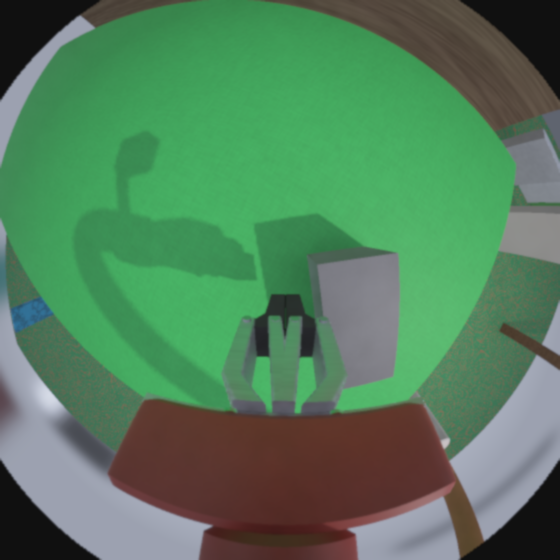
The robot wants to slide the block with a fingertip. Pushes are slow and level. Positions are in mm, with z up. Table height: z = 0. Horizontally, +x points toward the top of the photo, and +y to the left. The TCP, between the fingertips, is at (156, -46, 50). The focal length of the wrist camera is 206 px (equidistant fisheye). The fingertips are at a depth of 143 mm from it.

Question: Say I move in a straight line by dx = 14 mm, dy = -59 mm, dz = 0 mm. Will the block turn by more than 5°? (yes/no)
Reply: yes

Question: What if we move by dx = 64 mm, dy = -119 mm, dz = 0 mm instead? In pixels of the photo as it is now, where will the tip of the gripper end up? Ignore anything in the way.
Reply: (436, 226)

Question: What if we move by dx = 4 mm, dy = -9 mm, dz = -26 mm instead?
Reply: (296, 292)
